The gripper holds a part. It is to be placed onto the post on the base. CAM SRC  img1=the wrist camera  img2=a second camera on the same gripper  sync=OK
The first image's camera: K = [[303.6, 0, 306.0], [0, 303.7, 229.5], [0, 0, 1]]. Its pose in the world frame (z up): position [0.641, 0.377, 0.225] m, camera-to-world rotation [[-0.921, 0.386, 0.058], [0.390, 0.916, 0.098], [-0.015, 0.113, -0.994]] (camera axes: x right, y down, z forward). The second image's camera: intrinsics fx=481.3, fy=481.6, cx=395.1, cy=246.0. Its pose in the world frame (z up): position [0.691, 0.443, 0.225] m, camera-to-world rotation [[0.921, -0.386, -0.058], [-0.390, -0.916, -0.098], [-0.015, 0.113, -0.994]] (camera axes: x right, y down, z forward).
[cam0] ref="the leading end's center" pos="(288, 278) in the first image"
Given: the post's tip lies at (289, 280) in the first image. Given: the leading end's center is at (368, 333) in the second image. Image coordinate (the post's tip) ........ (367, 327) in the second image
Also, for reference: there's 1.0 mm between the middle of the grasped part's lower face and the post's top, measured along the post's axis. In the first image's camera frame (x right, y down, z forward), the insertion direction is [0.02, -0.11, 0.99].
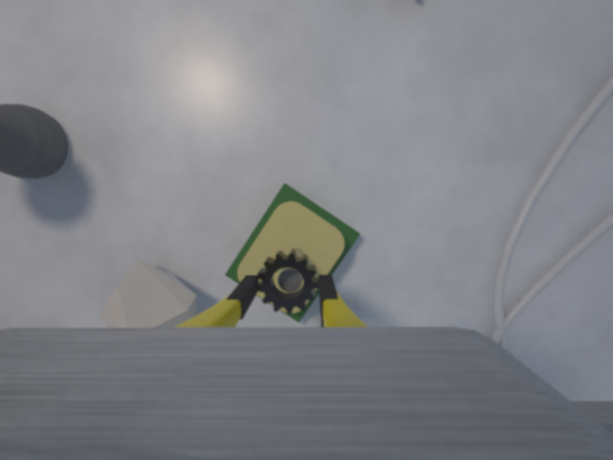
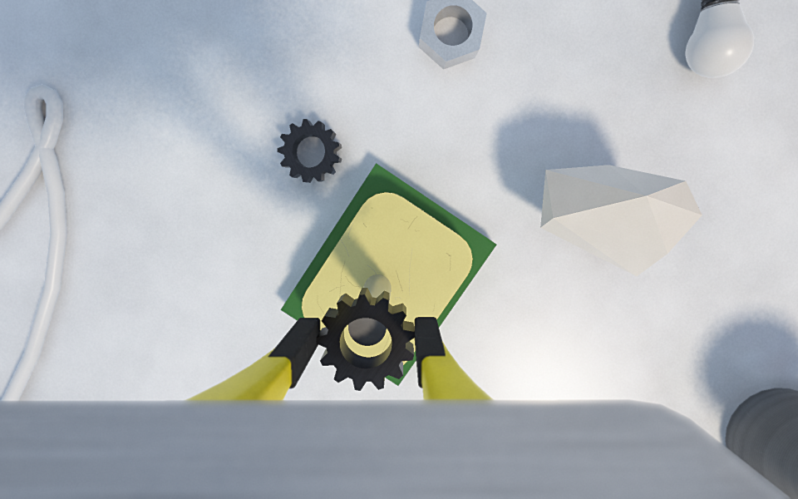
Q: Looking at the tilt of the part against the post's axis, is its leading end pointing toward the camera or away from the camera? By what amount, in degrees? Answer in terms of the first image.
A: 0.0°

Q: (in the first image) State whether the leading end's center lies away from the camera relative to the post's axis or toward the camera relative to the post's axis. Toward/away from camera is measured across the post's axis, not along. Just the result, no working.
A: toward

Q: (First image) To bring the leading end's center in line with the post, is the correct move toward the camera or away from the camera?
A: away
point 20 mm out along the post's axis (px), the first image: (286, 294)
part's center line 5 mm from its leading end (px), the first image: (288, 281)
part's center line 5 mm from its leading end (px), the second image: (366, 338)
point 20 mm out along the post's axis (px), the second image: (361, 349)
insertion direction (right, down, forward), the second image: [0.02, -0.11, 0.99]
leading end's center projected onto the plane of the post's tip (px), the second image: (368, 332)
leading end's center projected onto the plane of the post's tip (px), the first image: (289, 277)

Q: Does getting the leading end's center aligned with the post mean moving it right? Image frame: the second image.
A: no

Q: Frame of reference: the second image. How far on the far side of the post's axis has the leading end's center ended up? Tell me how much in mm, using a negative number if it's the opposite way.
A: 1
